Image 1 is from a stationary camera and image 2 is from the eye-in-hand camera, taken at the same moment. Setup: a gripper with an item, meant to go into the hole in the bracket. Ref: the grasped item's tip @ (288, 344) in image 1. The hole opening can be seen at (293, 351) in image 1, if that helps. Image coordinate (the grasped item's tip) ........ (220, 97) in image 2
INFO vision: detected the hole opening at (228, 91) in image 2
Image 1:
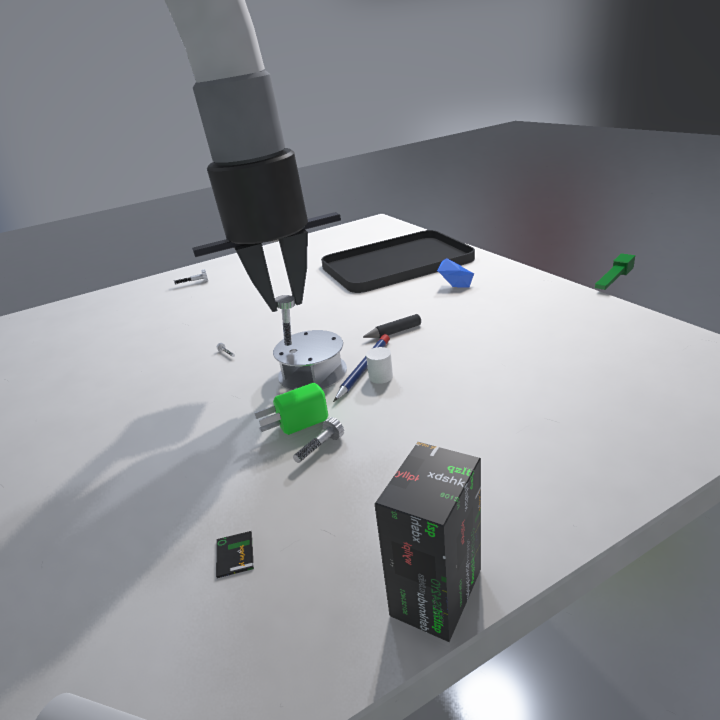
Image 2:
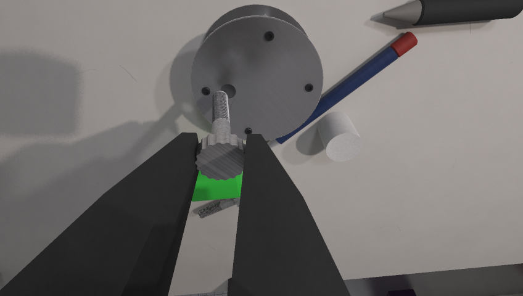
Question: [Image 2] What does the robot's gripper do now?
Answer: Swing the item's back end 6 degrees left, pivoting on its tip. Move the item 3.4 mm right. Then guide it straight in.
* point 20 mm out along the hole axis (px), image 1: (289, 333)
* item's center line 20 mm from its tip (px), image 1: (286, 325)
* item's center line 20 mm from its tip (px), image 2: (220, 119)
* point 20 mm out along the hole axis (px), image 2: (225, 110)
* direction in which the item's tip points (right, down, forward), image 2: [-0.14, -0.65, 0.75]
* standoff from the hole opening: 8.6 mm
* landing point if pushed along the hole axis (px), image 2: (221, 89)
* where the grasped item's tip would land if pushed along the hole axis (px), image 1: (289, 351)
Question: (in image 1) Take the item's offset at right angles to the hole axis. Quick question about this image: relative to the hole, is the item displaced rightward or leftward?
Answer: It's displaced leftward.
